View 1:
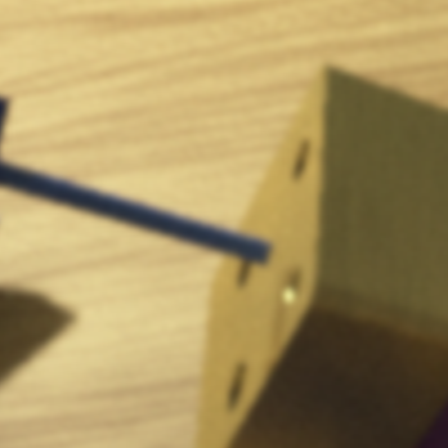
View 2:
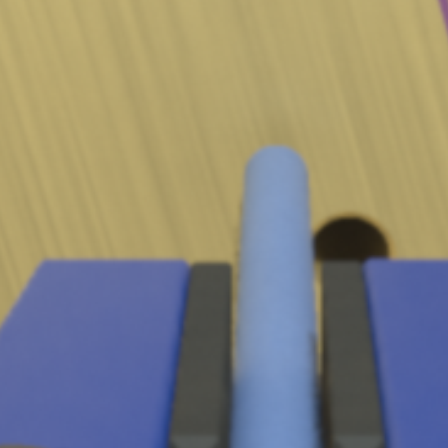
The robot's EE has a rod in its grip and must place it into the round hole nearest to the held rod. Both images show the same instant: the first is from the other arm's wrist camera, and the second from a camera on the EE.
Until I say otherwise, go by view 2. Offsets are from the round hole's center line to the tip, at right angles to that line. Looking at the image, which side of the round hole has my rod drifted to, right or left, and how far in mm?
Left, 4.9 mm
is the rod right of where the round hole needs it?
no
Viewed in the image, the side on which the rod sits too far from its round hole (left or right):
Left
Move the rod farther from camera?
Yes
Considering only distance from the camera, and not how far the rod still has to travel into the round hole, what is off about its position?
It is too close to the camera
